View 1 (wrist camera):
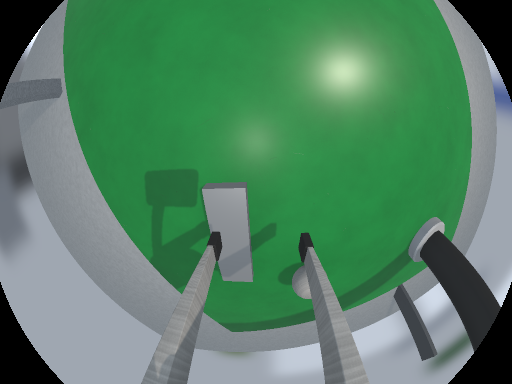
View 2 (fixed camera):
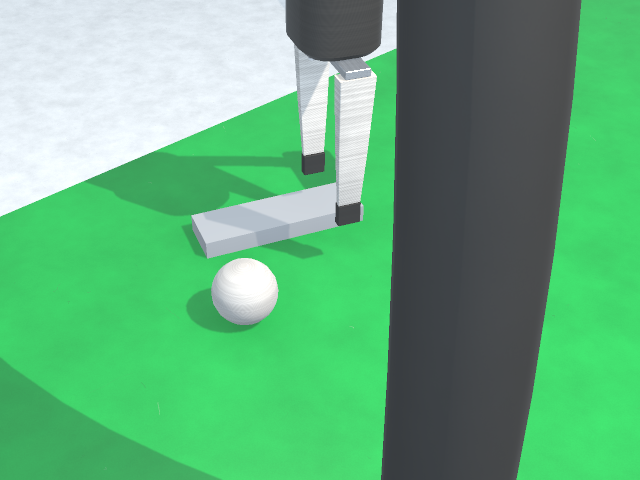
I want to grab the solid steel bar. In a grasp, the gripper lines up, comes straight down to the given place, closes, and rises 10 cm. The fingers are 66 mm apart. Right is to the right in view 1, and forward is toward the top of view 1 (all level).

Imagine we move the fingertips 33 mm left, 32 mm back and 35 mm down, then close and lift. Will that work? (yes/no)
yes

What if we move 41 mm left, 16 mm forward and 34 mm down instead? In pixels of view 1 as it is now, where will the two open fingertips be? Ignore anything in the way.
[188, 203] and [252, 205]

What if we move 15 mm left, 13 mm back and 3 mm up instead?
[206, 251] and [281, 254]

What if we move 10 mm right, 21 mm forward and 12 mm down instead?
[233, 211] and [311, 211]

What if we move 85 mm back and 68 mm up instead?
[222, 346] and [292, 347]

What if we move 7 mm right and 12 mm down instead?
[232, 231] and [305, 232]

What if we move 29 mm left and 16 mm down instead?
[195, 226] and [265, 229]
